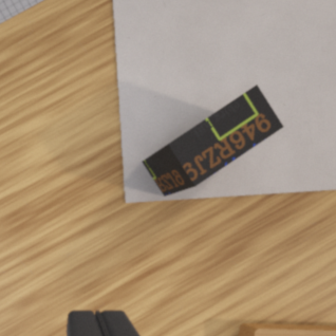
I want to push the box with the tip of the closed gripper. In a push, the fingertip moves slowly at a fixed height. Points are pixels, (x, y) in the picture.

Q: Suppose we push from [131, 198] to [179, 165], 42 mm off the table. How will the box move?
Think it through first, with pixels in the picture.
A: In the picture, it goes mostly right.
The center of mass is at [206, 145]. Projected to the push's height, it's at [215, 140].
The push's line passes through the center of mass.
Pushing right, through the center of mass, slides it with almost no turn.
Answer: It slides along with almost no turn.
